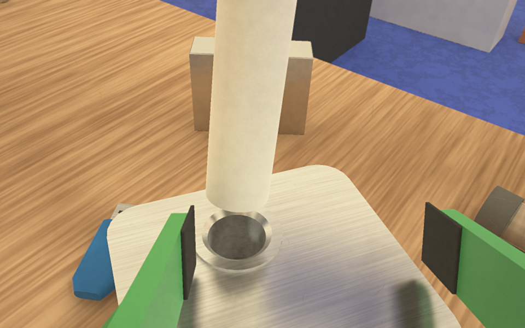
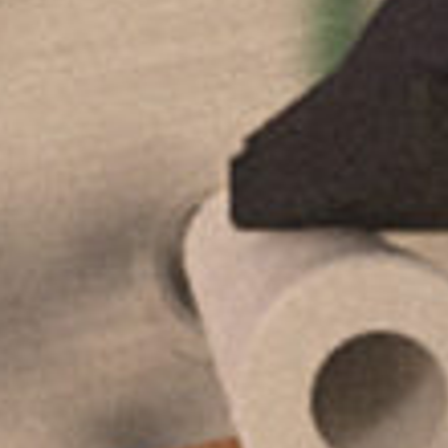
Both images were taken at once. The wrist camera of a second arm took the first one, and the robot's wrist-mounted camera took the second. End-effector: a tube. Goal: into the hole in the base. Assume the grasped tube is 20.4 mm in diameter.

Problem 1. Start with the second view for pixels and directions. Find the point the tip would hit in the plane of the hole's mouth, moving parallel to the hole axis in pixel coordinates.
[235, 262]
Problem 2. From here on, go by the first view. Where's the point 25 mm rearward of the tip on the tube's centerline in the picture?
[244, 124]
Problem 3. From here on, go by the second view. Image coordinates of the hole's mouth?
[235, 262]
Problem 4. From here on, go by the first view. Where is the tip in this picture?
[237, 193]
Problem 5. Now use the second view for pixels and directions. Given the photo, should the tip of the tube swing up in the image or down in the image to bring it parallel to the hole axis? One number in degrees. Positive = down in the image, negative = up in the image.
9
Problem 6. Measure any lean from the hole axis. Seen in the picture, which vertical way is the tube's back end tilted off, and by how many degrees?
Down, 9°
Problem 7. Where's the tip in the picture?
[258, 254]
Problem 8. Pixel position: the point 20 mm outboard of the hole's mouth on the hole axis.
[259, 253]
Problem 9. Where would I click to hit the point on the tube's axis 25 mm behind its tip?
[273, 272]
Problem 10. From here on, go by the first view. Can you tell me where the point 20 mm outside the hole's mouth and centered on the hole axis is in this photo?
[237, 191]
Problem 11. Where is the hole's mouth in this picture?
[236, 232]
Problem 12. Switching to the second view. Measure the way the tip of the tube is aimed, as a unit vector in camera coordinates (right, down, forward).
[-0.15, -0.17, 0.98]
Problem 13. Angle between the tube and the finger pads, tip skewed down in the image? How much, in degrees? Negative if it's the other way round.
-10
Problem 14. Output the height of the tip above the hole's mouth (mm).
19.0
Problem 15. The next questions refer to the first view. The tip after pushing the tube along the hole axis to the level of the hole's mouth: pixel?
[237, 232]
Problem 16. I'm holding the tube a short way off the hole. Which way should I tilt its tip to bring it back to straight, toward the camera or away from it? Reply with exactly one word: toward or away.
away
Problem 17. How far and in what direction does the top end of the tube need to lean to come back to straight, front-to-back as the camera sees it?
10° toward the camera
